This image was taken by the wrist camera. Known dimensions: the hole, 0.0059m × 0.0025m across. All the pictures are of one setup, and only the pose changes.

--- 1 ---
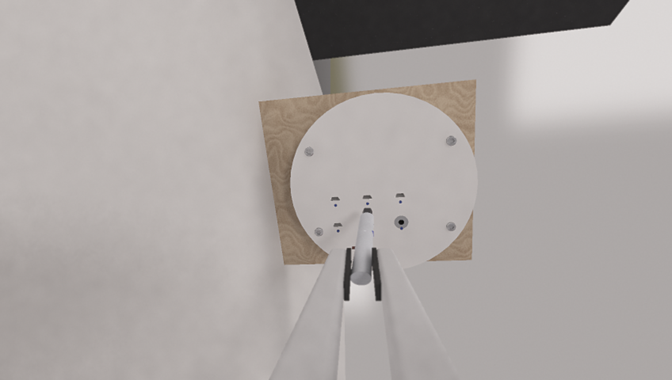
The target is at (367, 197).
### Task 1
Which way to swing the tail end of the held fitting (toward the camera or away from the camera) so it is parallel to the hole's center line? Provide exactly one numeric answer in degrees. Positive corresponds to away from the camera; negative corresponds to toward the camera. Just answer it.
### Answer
1

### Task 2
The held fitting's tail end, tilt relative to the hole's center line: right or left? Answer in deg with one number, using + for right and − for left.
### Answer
-1

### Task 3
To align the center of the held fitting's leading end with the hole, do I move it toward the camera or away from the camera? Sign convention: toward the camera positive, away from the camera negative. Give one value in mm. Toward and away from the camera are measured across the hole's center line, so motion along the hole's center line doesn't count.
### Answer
2.9

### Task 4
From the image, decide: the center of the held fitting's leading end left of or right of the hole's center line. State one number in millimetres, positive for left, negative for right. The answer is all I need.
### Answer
-0.8

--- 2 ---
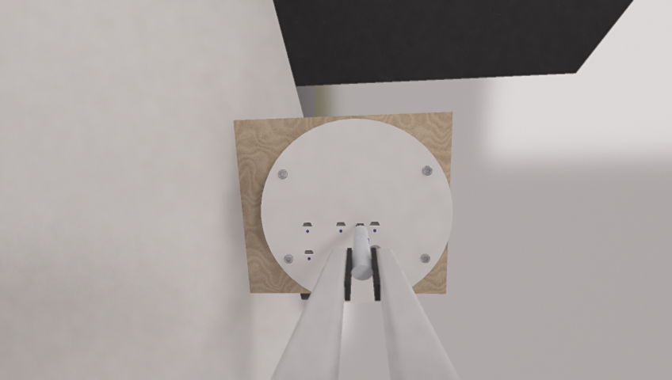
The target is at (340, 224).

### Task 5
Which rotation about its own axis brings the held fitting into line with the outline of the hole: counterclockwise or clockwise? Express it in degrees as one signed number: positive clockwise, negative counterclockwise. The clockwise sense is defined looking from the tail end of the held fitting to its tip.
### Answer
0

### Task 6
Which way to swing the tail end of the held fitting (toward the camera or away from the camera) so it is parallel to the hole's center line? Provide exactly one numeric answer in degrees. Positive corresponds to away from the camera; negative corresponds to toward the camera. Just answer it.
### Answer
5

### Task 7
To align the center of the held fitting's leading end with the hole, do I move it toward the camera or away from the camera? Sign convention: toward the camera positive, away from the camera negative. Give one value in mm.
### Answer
-1.6

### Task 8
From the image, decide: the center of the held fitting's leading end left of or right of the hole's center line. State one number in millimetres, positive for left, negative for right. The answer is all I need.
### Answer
-11.7
